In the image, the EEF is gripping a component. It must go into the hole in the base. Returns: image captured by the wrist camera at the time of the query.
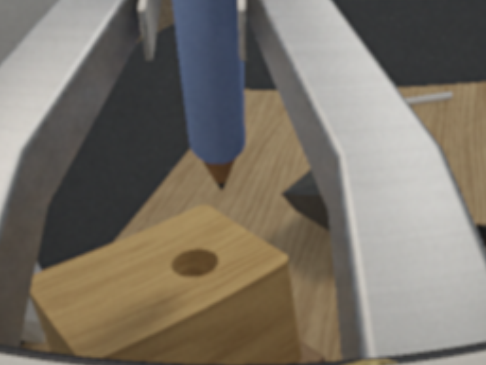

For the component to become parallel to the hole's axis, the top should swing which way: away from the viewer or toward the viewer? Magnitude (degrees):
Away, 25°

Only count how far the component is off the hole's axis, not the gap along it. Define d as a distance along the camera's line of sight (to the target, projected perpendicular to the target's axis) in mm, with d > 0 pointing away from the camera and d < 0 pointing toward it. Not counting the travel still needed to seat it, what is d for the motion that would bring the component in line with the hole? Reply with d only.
12.8

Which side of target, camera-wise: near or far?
Near.

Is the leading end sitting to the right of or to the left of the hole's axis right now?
Right

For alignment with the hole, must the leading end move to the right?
No

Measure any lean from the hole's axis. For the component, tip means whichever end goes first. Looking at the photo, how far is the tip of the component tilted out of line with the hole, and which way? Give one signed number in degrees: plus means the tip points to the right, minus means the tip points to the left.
-2°

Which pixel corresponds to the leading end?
(221,187)

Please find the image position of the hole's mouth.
(194,262)

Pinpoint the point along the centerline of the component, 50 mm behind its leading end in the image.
(212,72)

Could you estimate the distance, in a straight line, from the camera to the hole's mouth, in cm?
22.5 cm

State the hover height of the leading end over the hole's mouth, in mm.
36.1 mm

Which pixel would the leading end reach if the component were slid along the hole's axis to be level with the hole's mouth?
(238,280)
